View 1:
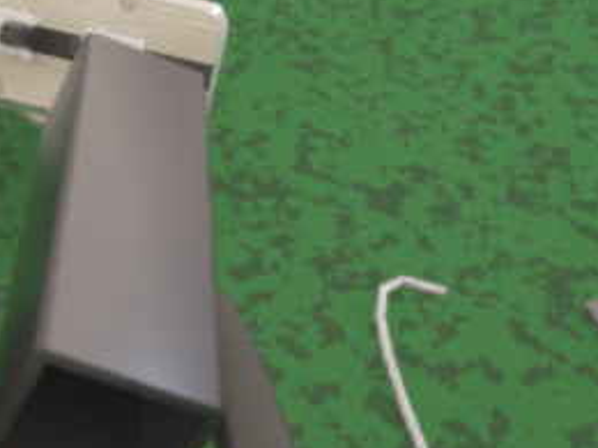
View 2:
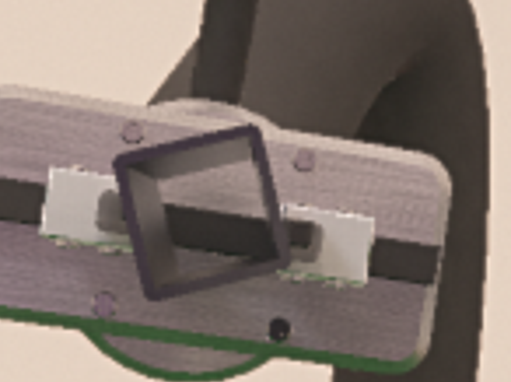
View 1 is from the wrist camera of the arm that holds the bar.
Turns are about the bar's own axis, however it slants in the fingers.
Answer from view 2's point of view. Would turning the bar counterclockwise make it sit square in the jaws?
no
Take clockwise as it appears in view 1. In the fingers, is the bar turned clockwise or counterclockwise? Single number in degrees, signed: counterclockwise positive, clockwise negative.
-22
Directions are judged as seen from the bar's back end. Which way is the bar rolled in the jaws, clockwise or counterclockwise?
clockwise
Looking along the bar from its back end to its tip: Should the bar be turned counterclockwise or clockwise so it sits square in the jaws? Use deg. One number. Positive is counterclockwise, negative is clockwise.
22
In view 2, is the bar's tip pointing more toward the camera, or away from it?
toward
